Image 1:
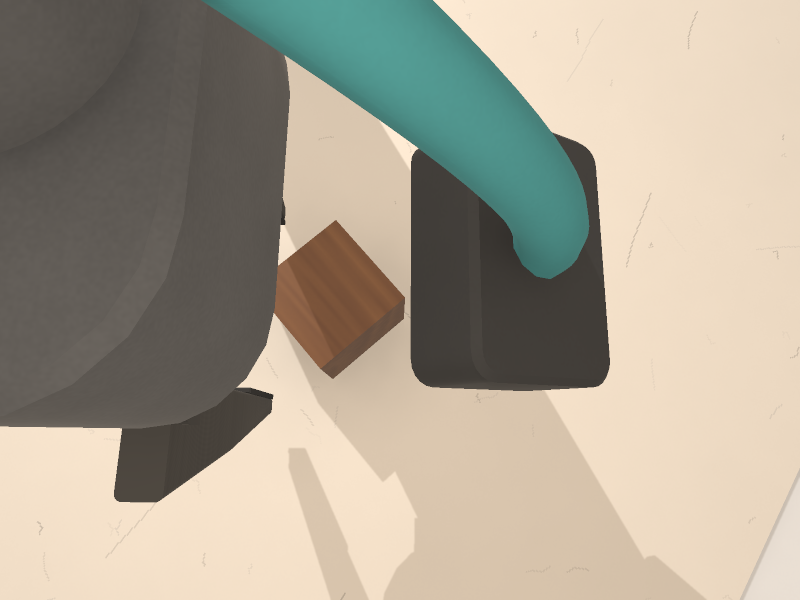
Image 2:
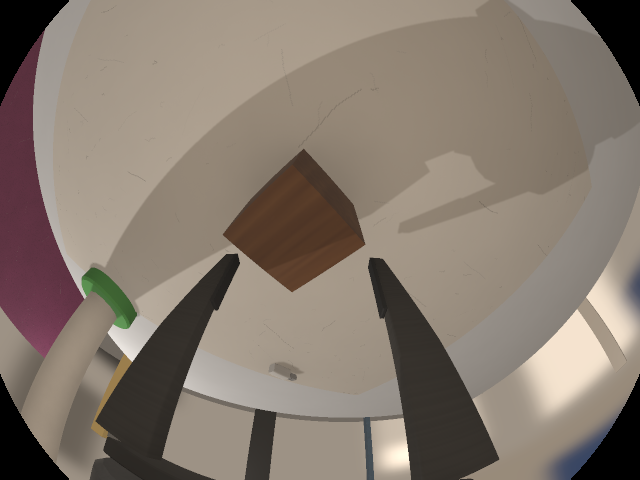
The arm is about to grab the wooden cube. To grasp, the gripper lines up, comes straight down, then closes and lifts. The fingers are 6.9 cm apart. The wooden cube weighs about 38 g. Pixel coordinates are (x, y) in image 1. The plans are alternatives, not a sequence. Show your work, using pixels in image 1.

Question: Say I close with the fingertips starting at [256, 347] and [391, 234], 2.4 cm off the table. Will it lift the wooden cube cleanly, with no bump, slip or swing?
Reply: Way in: clear.
The fingers overlap it by 1.5 cm from their tips.
Width at the pads: 3.9 cm
Once gripped, the pads press on it head-on.
Weight: about 38 g
Center of mass: [334, 304], 0.6 cm horizontally from the middle of where it's gripped
The pads can hold that.
Answer: Yes

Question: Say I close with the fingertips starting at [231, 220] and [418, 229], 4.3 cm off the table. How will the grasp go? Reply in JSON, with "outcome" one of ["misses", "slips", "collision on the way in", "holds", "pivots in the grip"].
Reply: Way in: clear.
Between the pads: nothing. They close 0.3 cm short of it.
Answer: {"outcome": "misses"}

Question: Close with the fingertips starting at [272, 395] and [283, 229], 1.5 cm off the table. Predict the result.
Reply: Way in: clear.
The fingers overlap it by 2.5 cm from their tips.
They meet a corner or a slope.
That's too steep for friction to hold.
Answer: It slips out as the fingers close.

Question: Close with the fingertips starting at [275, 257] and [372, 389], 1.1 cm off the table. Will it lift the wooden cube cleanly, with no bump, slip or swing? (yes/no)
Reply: Way in: clear.
The fingers overlap it by 2.8 cm from their tips.
Width at the pads: 3.9 cm
Once gripped, the pads press on it about 5° from head-on.
Weight: about 38 g
Center of mass: [334, 304], 0.8 cm horizontally from the middle of where it's gripped
The pads can hold that.
Answer: yes

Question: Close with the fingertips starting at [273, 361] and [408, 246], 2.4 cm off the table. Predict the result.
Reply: Way in: clear.
The fingers overlap it by 1.5 cm from their tips.
Width at the pads: 3.9 cm
Once gripped, the pads press on it head-on.
Weight: about 38 g
Center of mass: [334, 304], 0.3 cm horizontally from the middle of where it's gripped
The pads can hold that.
Answer: It's held firmly, and lifts cleanly.

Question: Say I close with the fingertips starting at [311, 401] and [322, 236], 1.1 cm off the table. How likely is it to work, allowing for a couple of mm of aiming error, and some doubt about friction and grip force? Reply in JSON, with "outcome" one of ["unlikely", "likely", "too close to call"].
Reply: Way in: clear.
The fingers overlap it by 2.8 cm from their tips.
They meet a corner or a slope.
That's too steep for friction to hold.
Answer: {"outcome": "unlikely"}
